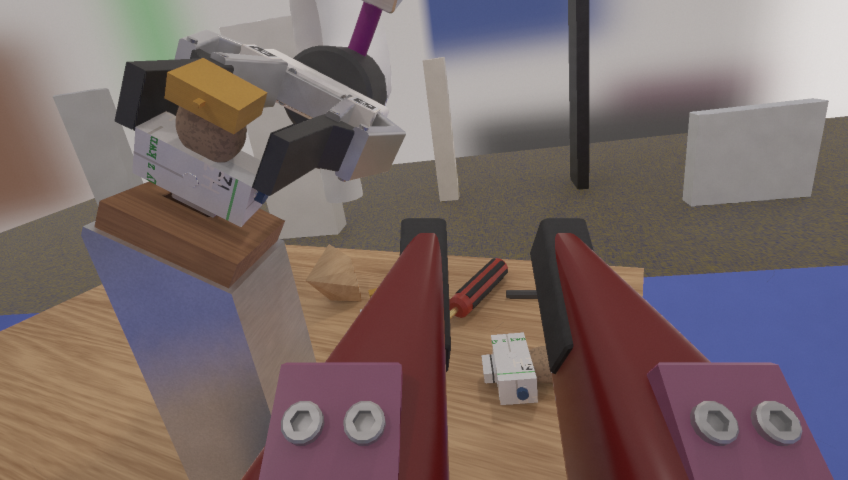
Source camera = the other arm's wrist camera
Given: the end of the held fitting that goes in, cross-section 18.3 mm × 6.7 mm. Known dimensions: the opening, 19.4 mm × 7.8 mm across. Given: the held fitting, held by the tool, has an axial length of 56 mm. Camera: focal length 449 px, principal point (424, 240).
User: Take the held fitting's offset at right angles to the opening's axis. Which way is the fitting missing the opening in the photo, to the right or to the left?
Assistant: It's missing it to the right.

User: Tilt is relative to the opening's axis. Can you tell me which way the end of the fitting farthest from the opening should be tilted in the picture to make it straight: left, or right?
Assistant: Right

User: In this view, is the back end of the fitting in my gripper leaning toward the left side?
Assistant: Yes

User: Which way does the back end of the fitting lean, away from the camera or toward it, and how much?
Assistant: Toward the camera, 14 degrees.
